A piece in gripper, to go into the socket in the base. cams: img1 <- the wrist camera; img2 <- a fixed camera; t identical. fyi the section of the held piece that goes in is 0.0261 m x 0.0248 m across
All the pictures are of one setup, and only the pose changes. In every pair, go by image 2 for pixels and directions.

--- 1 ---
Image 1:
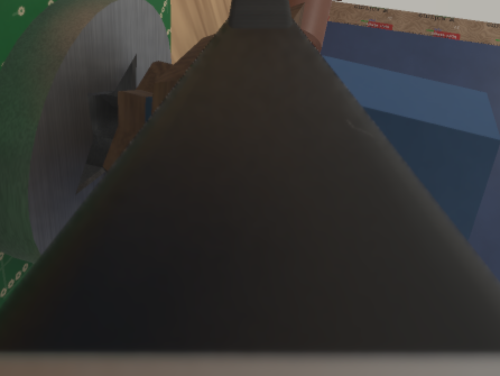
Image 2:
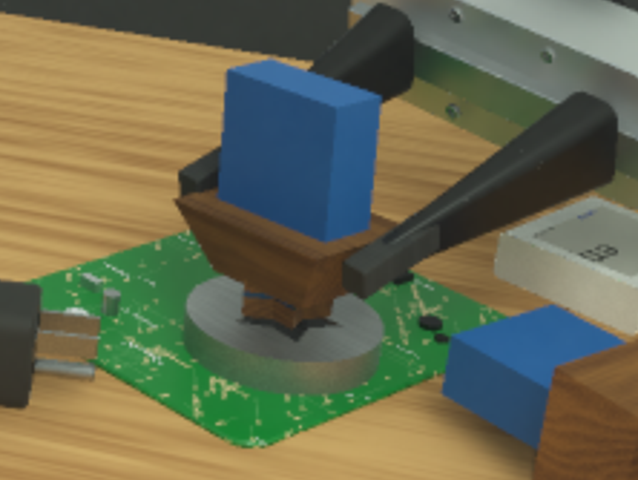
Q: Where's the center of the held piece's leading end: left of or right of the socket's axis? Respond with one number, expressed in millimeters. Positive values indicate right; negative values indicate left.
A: -0.4
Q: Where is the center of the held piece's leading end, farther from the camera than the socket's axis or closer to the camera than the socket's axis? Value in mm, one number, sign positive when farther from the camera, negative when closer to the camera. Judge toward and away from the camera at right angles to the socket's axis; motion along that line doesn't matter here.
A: -2.8
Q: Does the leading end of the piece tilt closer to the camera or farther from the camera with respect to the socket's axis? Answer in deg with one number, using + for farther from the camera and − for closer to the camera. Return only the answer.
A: -3
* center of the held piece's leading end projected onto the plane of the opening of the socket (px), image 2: [282, 319]

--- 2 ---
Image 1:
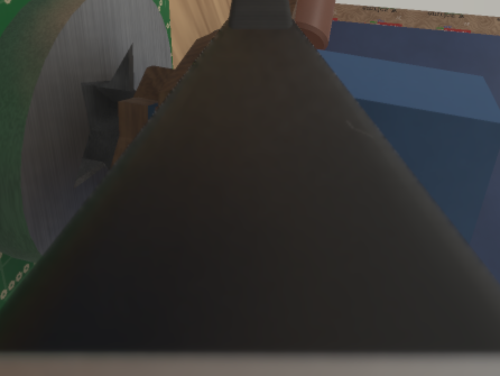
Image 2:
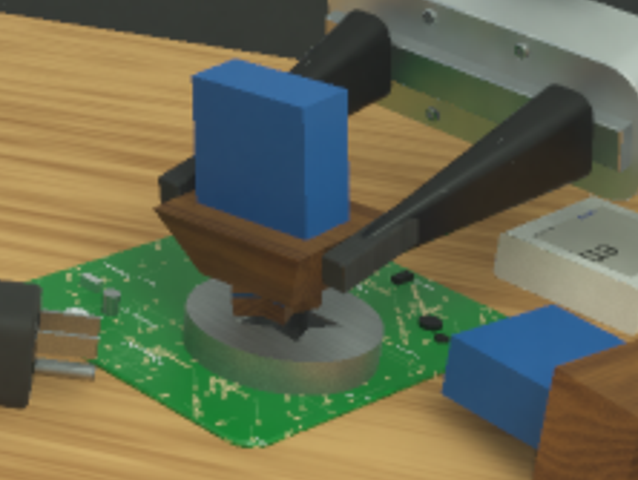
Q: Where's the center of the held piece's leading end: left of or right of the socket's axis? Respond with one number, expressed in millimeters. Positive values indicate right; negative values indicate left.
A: -3.4
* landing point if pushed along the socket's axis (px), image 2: [272, 314]
